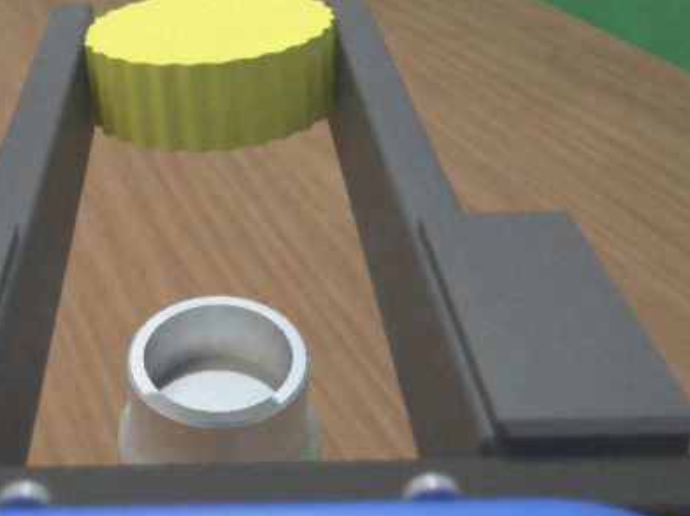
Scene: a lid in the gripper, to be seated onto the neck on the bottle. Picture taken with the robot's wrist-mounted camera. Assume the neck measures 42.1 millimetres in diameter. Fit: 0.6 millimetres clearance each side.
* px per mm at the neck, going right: 4.3
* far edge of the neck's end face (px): x=217, y=296
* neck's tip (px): x=218, y=354
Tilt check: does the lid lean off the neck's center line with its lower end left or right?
right
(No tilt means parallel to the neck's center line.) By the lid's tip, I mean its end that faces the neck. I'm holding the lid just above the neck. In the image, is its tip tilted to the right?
Yes
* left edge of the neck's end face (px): x=130, y=354
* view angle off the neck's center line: 47°
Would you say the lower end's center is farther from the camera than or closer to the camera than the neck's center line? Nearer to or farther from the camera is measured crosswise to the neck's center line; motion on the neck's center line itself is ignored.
closer
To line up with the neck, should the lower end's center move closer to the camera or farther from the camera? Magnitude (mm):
7 mm farther
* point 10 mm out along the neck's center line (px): x=217, y=319
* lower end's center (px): x=214, y=100
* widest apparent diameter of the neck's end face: 175 px
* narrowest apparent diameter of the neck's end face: 125 px
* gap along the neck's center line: 69 mm
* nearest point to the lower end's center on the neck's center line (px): x=214, y=85
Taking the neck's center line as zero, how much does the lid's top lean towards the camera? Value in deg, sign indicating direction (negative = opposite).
-6
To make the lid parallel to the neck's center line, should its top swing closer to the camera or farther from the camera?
closer
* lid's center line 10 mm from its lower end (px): x=210, y=52
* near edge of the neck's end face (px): x=218, y=422
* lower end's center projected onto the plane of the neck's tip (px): x=218, y=375
